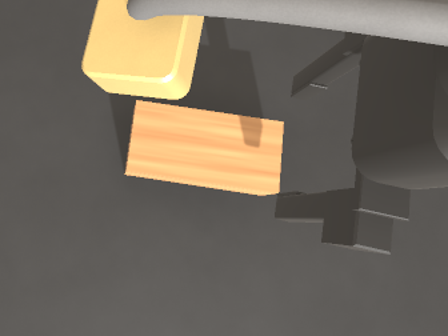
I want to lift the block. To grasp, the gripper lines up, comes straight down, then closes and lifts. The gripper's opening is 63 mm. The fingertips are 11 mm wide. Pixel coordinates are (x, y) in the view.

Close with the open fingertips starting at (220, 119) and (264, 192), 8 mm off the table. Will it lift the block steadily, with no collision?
No.
